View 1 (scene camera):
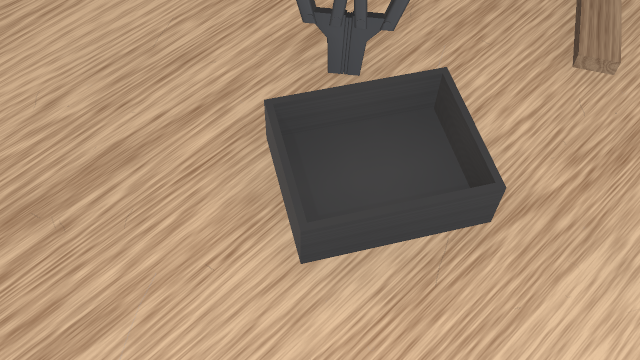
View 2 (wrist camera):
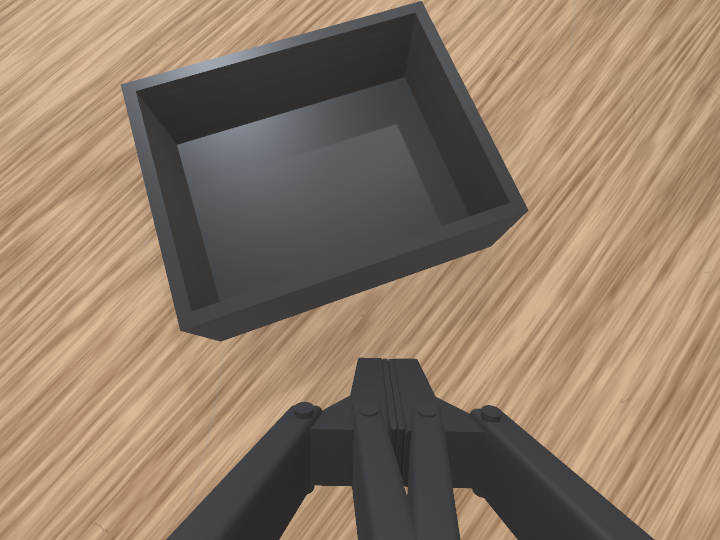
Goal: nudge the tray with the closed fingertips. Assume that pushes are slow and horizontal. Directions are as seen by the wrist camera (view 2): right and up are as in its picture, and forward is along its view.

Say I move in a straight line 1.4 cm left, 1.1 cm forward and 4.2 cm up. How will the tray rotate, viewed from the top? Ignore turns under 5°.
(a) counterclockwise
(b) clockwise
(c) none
c

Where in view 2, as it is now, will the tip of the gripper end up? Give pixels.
(345, 248)

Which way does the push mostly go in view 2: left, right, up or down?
up
